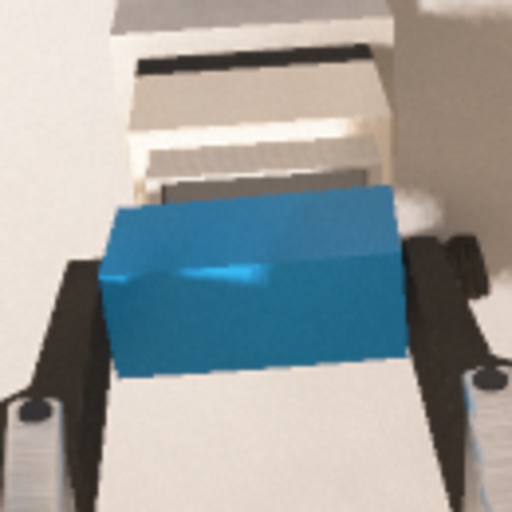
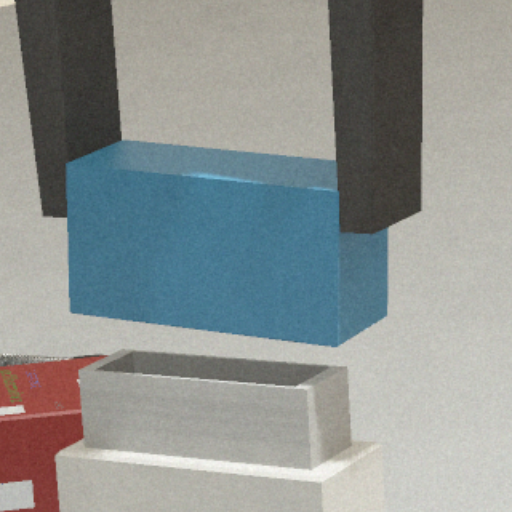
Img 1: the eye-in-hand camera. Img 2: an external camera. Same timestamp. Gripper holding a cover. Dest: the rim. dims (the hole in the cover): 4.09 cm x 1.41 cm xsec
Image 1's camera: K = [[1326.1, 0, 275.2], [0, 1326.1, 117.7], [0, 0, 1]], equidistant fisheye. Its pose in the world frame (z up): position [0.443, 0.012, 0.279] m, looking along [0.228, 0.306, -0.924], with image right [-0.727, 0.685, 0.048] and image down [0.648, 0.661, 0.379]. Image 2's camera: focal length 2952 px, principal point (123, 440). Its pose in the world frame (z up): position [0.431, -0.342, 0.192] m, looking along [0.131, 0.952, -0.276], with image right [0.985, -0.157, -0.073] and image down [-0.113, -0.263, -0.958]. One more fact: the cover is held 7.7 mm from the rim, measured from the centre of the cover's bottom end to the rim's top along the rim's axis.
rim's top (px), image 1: (266, 207)
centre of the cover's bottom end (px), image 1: (259, 245)
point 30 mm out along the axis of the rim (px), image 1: (274, 294)
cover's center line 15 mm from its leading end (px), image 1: (256, 290)
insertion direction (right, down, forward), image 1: [-0.05, -0.38, 0.92]
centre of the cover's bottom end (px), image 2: (227, 315)
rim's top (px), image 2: (211, 368)
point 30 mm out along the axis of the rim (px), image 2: (198, 176)
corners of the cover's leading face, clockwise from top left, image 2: (69, 313), (126, 285), (387, 317), (337, 348)
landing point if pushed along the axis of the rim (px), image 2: (230, 364)
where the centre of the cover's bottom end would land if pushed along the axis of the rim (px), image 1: (257, 224)
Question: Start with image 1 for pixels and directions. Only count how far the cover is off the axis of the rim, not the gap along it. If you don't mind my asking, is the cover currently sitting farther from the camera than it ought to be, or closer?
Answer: farther
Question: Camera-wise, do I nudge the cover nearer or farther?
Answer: nearer
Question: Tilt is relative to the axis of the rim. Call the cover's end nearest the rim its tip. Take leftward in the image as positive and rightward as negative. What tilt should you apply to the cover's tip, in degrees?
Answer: 4°
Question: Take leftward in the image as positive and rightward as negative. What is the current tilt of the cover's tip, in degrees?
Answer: -4°
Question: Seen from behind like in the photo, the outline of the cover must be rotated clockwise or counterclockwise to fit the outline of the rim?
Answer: clockwise
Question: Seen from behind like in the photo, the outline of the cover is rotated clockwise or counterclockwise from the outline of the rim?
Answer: counterclockwise
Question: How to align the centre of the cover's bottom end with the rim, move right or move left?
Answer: right
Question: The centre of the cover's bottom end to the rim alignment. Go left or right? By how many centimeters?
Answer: 0.17 cm right
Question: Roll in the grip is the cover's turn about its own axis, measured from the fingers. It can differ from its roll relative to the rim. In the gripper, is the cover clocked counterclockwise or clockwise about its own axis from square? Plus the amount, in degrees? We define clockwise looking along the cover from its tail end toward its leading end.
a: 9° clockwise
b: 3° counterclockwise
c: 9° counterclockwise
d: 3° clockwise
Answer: b
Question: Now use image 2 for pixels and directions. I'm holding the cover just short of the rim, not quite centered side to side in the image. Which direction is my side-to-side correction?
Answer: Leftward.
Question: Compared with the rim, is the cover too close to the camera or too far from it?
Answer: Too far
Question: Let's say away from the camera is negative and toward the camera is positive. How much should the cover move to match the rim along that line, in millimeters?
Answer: +1.9 mm
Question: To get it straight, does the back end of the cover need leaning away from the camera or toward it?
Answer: Away from the camera
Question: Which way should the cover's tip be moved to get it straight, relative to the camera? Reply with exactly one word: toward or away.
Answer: toward
